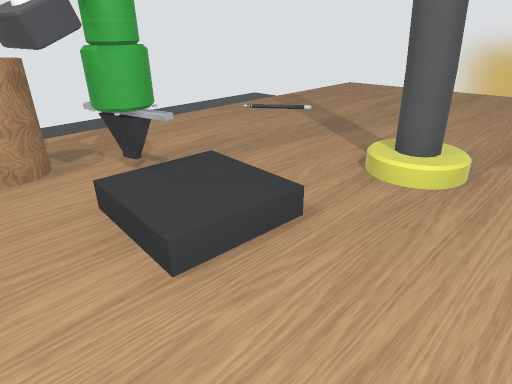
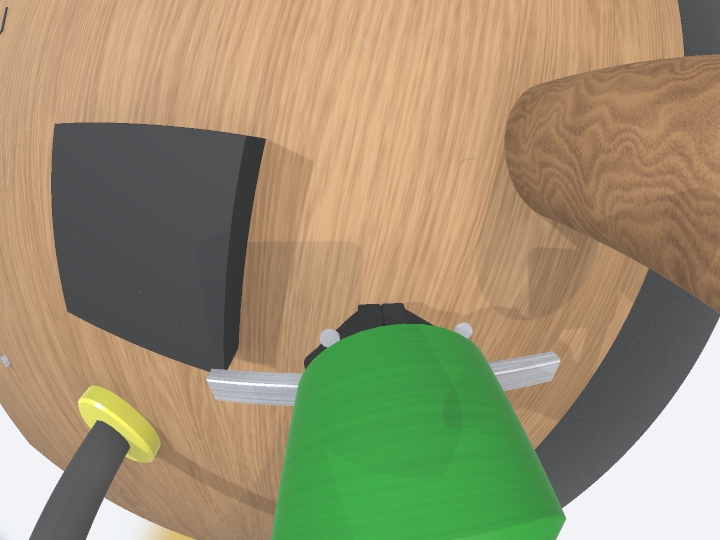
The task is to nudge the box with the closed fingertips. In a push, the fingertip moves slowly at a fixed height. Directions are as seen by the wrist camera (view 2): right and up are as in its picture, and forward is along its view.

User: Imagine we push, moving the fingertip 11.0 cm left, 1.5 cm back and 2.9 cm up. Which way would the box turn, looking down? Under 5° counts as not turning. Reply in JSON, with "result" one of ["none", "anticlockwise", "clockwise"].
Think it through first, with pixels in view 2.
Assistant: The push goes from (380, 310) to (141, 244).
In view 2, it goes mostly left.
The center of mass is at (133, 239).
The push's line passes through the center of mass.
Pushing left, through the center of mass, slides it with almost no turn.
Answer: {"result": "none"}
